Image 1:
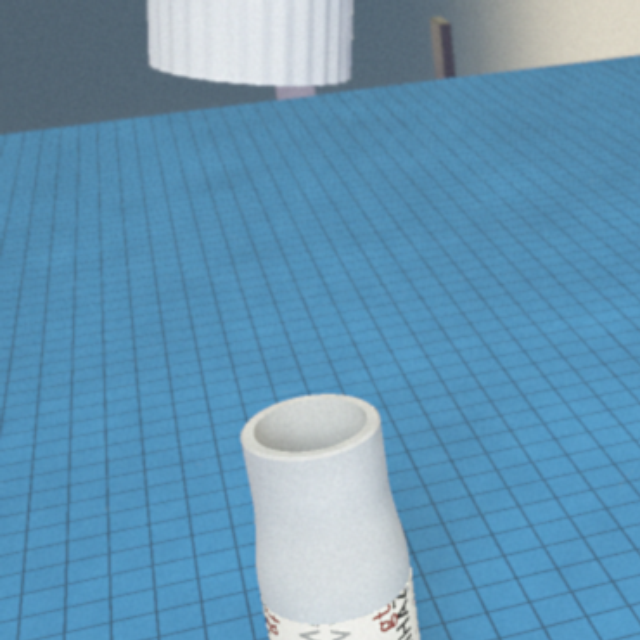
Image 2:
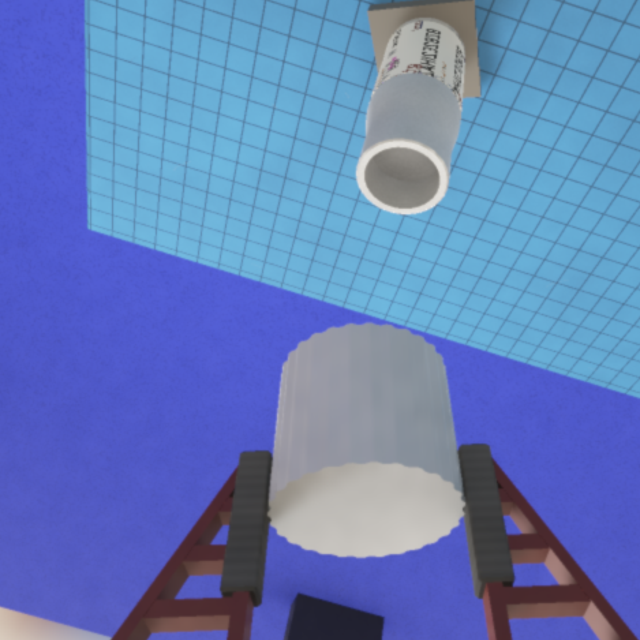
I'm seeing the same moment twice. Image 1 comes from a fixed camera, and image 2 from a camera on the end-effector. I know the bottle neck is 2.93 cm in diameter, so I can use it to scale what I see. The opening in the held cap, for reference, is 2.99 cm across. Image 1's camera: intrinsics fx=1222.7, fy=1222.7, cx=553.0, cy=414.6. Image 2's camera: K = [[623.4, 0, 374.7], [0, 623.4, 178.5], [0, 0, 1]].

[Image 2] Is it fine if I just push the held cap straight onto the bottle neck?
Not yet. Tilt the held cap's rear end 10° left, pivoting on its leading end. Then guide it straight on.
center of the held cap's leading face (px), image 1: (251, 70)
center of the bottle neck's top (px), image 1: (310, 424)
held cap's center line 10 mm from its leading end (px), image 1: (252, 13)
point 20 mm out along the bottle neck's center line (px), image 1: (296, 338)
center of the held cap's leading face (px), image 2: (363, 376)
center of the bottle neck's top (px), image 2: (401, 179)
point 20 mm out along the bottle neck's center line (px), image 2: (394, 219)
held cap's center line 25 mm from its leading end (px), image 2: (366, 491)
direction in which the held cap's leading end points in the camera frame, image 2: [-0.03, -0.60, 0.80]
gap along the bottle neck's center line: 73.9 mm
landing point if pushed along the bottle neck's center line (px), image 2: (401, 178)
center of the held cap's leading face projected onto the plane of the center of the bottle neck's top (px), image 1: (310, 424)
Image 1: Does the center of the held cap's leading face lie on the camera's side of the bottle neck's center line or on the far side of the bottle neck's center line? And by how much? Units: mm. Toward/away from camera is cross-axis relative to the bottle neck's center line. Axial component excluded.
far side, 0.1 mm
